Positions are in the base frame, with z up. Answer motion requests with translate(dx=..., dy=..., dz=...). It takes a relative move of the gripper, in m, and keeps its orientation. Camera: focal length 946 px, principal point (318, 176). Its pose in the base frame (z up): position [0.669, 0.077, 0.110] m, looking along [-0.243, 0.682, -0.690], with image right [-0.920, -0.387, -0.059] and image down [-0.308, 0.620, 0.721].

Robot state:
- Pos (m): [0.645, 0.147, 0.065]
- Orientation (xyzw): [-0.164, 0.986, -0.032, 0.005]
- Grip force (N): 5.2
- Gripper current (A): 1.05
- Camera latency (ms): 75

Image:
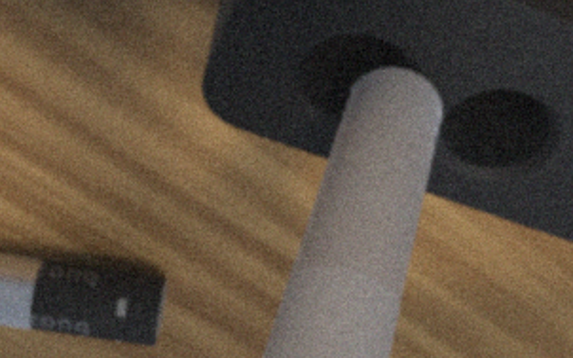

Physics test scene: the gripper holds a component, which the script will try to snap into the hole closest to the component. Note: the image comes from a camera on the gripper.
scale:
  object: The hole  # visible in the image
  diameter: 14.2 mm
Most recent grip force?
5.2 N
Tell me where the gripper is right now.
[0.645, 0.147, 0.065]
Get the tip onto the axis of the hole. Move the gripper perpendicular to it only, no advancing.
translate(dx=0.005, dy=0.002, dz=0.000)
